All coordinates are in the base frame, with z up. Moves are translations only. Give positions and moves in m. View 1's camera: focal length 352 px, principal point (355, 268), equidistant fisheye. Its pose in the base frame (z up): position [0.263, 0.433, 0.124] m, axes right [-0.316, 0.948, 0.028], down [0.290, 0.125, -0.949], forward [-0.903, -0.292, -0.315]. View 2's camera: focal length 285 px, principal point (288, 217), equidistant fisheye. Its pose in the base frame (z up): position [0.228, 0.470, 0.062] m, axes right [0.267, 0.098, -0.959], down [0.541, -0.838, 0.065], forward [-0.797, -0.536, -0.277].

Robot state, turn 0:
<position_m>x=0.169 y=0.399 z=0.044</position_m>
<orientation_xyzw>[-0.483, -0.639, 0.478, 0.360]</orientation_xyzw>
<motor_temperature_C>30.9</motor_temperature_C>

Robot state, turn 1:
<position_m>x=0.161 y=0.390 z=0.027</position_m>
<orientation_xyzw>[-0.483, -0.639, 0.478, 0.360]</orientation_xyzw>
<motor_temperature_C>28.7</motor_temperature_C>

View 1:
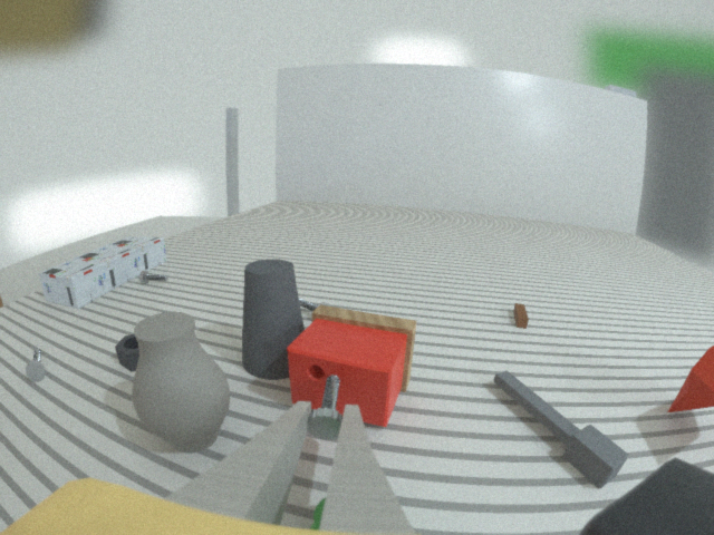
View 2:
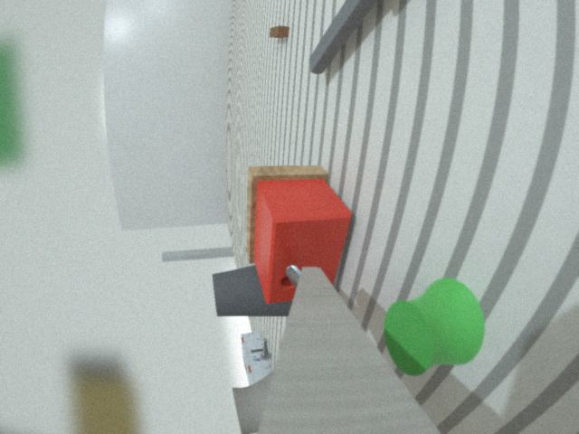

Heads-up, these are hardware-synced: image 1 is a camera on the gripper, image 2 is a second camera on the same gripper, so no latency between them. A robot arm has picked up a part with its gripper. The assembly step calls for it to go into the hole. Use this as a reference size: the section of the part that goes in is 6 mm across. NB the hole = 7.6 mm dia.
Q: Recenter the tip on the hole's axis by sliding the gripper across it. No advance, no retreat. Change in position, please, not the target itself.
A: x=0.000 y=-0.010 z=0.000
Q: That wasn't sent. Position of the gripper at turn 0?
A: x=0.169 y=0.399 z=0.044
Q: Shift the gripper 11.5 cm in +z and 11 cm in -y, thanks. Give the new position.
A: x=0.161 y=0.280 z=0.142
